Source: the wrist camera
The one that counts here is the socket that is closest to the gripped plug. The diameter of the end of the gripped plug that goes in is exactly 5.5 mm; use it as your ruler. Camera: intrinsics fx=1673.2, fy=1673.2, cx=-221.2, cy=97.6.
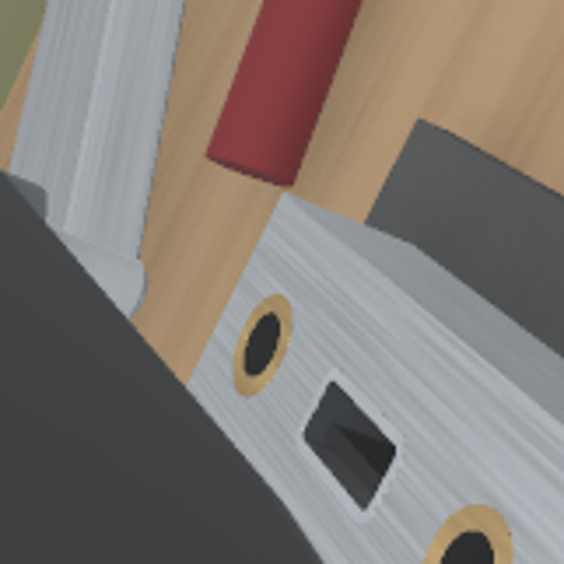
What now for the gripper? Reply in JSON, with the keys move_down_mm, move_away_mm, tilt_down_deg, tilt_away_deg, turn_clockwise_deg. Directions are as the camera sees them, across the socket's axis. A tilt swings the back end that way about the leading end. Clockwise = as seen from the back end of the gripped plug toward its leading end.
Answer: {"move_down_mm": 0.0, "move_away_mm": 0.0, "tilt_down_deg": 0, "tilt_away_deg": 0, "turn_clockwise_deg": 0}
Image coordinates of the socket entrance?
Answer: (261, 344)
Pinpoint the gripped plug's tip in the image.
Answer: (136, 295)
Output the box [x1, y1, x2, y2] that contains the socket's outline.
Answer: [243, 312, 280, 377]
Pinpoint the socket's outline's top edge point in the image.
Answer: (274, 313)
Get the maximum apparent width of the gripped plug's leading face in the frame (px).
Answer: 46 px
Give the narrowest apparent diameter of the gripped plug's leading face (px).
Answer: 17 px
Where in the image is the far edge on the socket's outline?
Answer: (247, 339)
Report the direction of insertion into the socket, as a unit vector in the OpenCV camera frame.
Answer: [0.92, 0.37, 0.13]
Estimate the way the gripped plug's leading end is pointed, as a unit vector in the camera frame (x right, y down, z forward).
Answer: [0.92, 0.37, 0.13]
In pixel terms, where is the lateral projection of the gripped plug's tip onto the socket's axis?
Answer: (136, 295)
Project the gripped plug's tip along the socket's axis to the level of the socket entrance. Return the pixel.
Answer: (261, 344)
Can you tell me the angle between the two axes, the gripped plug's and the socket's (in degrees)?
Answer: 0 deg
